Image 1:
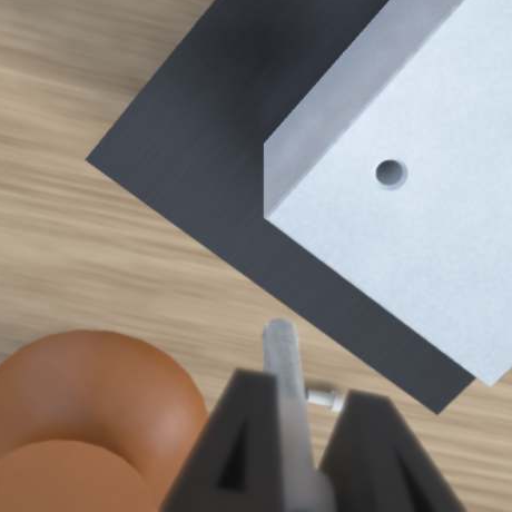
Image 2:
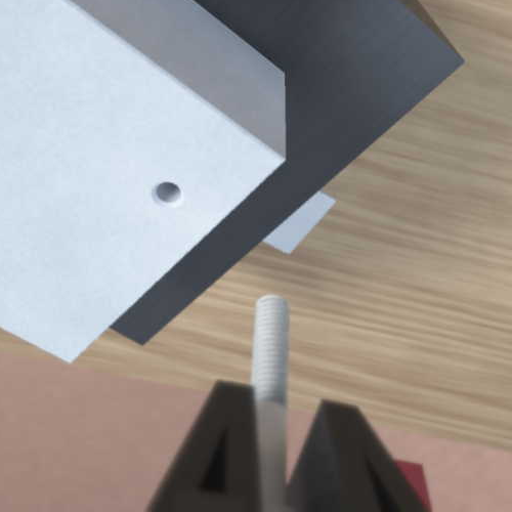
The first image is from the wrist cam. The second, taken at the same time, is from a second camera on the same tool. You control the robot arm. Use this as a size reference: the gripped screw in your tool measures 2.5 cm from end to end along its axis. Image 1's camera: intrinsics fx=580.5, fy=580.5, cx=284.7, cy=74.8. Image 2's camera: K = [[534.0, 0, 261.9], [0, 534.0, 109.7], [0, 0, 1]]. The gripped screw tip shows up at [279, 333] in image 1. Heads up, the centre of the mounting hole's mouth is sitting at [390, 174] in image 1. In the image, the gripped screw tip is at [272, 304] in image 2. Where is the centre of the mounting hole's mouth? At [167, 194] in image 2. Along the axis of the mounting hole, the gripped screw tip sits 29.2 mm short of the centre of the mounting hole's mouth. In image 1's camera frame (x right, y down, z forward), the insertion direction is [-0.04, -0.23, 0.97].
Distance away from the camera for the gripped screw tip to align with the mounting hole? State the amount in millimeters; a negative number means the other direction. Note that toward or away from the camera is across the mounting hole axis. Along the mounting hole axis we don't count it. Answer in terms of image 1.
-1.5
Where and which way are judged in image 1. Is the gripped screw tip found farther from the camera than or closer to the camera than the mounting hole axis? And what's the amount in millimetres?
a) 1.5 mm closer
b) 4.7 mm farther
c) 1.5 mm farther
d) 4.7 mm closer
c
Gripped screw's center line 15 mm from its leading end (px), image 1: [288, 435]
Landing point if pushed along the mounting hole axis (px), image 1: [274, 213]
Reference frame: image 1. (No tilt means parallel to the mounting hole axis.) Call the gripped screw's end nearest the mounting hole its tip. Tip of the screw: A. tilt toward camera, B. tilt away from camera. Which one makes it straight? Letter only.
A
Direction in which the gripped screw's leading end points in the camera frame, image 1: [-0.06, -0.16, 0.99]
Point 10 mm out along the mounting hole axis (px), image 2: [156, 234]
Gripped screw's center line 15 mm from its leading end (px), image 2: [266, 438]
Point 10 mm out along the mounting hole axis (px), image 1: [404, 201]
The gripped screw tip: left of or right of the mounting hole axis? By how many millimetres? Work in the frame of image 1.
19.6 mm left
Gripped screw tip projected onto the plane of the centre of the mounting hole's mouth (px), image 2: [275, 165]
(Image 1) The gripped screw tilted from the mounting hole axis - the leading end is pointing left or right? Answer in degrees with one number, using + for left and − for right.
2.3
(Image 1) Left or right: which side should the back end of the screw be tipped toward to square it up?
Left
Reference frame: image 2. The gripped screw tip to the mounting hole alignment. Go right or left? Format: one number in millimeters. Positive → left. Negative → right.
17.1
